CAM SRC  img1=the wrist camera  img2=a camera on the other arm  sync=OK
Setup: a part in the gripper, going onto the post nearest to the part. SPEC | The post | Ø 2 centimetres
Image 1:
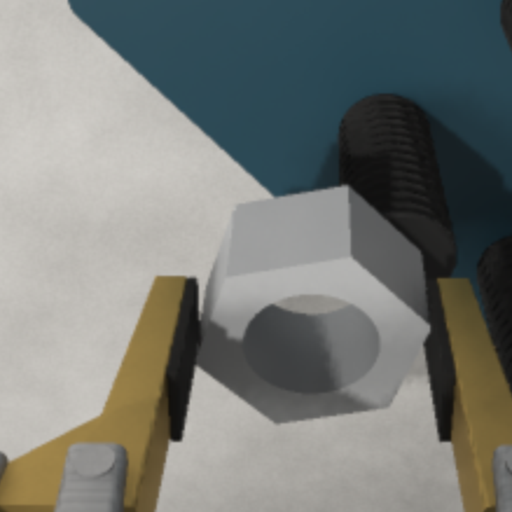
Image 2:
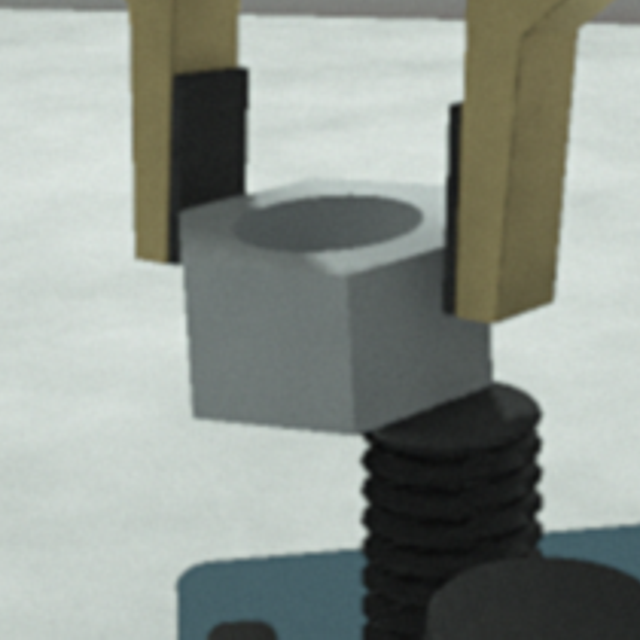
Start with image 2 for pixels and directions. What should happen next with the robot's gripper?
Tilt the part's back end 2.2° to the right and 3.2° away from the viewer, pivoting on its leading end. Move the part 12.4 mm to the right and 8.3 mm toward the viewer. Then slide it straight on.
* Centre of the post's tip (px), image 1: [400, 261]
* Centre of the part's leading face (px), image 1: [312, 268]
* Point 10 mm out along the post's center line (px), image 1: [405, 301]
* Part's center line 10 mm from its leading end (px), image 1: [311, 311]
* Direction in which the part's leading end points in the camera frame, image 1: [-0.01, -0.48, 0.88]
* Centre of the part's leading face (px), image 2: [336, 370]
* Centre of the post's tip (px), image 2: [451, 404]
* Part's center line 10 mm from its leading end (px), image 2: [331, 283]
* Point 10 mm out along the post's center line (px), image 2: [450, 312]
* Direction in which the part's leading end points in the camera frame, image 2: [0.04, 0.99, 0.13]
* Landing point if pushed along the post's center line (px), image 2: [336, 382]
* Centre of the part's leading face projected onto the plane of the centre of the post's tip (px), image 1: [312, 263]
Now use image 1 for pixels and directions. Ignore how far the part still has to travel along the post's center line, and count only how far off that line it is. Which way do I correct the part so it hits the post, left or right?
right
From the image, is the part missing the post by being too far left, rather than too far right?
Yes
